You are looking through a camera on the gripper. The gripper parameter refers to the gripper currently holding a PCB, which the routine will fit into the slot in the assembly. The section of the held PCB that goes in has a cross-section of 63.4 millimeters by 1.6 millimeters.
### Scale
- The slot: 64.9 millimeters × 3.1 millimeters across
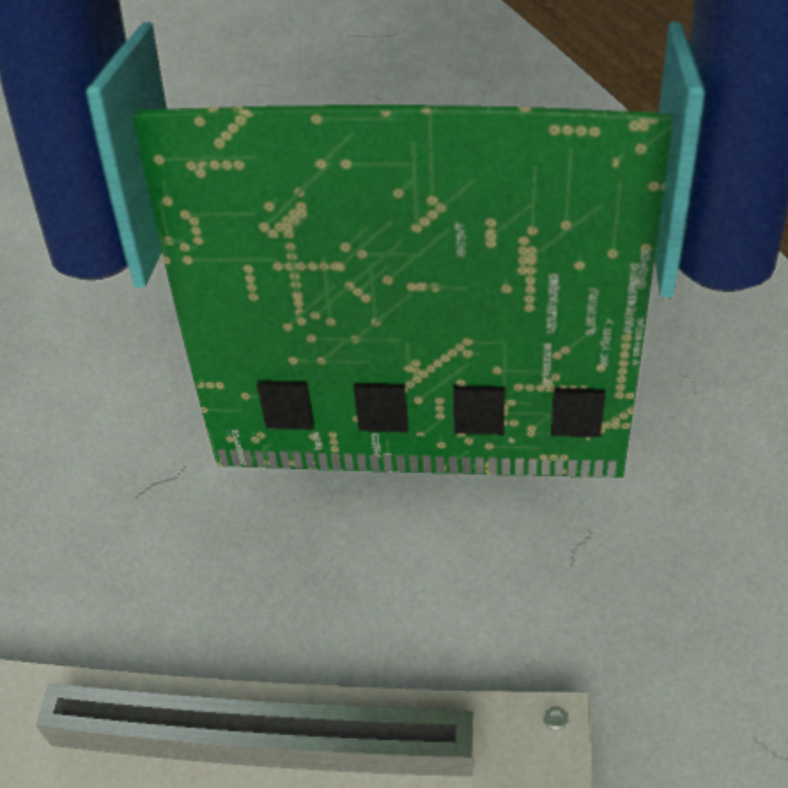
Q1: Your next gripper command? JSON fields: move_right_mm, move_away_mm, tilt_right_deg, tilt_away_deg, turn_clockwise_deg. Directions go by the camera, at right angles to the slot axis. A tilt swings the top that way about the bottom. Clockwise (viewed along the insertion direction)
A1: {"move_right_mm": -34.3, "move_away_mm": -24.5, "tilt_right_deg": 0, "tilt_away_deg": 0, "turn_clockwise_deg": 0}
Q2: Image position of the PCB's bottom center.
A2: (416, 469)
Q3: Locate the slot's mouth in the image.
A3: (245, 723)
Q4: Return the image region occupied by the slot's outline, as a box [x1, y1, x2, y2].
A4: [52, 697, 456, 742]
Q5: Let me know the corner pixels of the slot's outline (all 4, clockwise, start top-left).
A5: (57, 697), (456, 724), (455, 742), (52, 713)
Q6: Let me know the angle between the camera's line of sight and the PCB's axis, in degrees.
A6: 42
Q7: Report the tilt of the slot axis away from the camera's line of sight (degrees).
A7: 30
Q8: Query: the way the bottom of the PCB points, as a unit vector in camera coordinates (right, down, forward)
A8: [-0.04, 0.71, 0.70]
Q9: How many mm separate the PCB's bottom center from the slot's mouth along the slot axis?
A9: 22.1 mm
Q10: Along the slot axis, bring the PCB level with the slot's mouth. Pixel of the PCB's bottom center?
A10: (423, 556)
